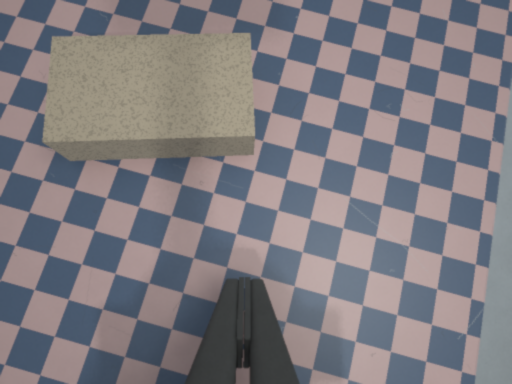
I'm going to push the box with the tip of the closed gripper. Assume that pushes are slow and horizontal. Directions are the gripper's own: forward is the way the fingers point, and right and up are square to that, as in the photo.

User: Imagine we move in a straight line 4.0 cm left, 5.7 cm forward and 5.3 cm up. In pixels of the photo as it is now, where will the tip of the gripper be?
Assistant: [155, 104]

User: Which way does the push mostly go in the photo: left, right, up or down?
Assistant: up

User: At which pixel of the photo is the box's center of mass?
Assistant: [157, 98]

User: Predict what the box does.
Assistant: It slides along with almost no turn.

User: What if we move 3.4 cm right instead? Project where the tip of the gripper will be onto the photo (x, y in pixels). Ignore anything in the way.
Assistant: [332, 293]

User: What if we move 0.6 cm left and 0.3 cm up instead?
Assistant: [228, 285]
